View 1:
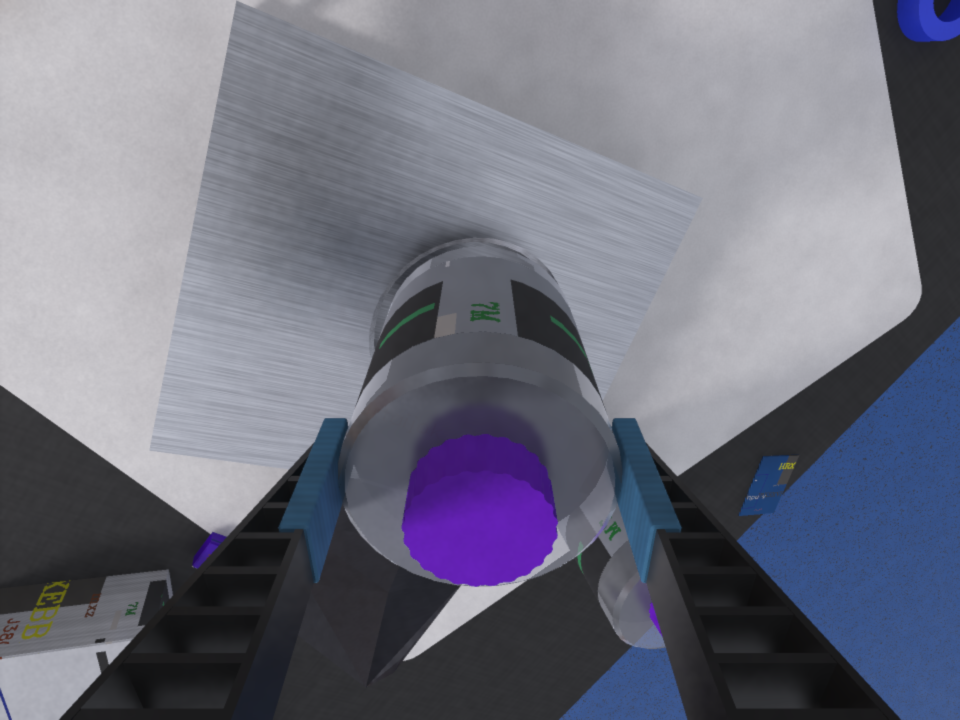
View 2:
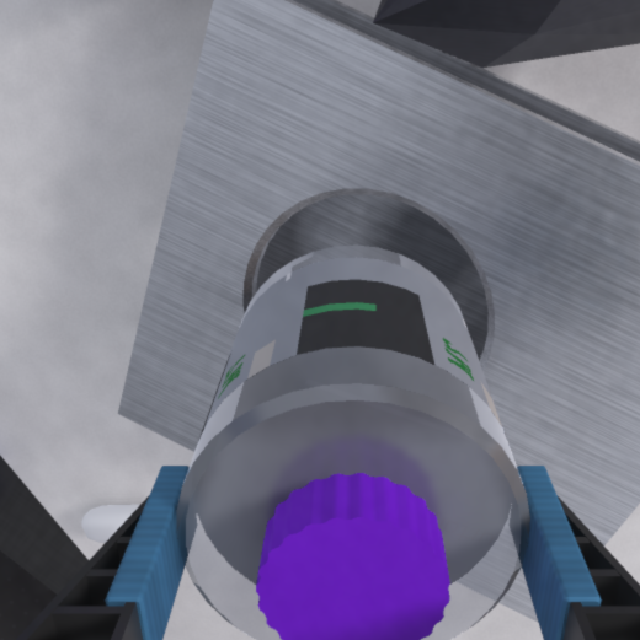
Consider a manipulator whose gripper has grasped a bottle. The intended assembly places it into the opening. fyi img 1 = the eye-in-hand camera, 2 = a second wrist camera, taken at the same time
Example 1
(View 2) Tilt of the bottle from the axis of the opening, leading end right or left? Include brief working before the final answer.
Leading end at (353, 355)
50 mm back along its center line: (353, 452)
If it were straight, that would be at (292, 451)
The difference has a component of 59.1 px right
At about 4.42 px/mm, that's 59.1 / 4.42 = 13.4 mm
Its rear end leans asin(13.4 / 50) = 16° that way, so its leading end points left
Answer: Left
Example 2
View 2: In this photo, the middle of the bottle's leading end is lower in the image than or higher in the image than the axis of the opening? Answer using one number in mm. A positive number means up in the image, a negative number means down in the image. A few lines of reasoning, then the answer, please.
Leading end at (353, 355), opening at (363, 319)
Gap along the axis ≈ 11.1 mm
Pushed straight in, it lands at (363, 339)
Its miss has a component of 19.7 px down in the image
Scale that way ≈ 3.16 px/mm
Offset = 19.7 / 3.16 = 6.2 mm
Answer: -6.2
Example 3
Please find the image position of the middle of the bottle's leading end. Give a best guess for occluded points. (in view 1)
(479, 334)
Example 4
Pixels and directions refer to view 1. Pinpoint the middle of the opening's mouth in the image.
(471, 338)
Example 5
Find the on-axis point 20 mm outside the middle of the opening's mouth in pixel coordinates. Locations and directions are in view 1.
(487, 362)
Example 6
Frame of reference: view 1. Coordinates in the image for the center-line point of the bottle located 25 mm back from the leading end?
(479, 370)
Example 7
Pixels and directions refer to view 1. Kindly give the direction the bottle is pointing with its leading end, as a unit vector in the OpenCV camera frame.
[0.00, -0.47, 0.88]
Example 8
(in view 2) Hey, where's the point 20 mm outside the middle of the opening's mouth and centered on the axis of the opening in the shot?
(344, 348)
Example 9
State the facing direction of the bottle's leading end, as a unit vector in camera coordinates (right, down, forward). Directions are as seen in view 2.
[0.00, -0.47, 0.88]
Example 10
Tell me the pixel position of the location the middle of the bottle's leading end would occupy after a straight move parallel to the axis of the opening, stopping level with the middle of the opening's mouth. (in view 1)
(471, 322)
